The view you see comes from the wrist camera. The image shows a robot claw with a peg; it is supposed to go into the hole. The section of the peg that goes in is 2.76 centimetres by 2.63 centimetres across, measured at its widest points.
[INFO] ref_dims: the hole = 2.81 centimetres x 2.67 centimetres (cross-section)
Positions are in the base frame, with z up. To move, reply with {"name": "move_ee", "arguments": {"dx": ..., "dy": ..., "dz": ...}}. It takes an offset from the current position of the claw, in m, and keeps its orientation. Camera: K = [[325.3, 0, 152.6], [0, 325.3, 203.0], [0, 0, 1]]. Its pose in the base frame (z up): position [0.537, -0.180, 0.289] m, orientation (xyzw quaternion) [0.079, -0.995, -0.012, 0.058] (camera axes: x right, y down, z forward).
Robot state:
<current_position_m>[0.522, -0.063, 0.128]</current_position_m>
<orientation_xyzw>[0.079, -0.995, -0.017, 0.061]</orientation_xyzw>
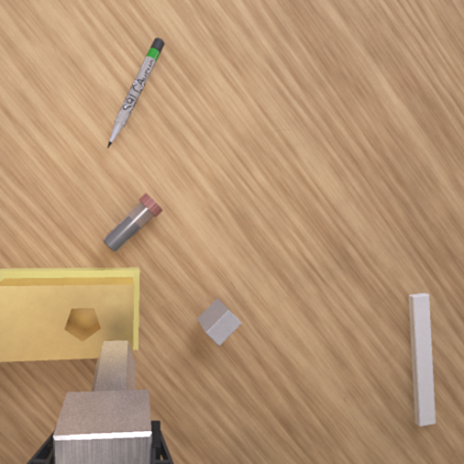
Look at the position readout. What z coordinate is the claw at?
0.128 m
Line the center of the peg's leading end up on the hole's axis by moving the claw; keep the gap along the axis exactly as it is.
{"name": "move_ee", "arguments": {"dx": 0.028, "dy": -0.011, "dz": 0.000}}
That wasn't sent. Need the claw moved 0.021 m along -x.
{"name": "move_ee", "arguments": {"dx": -0.021, "dy": 0.000, "dz": 0.000}}
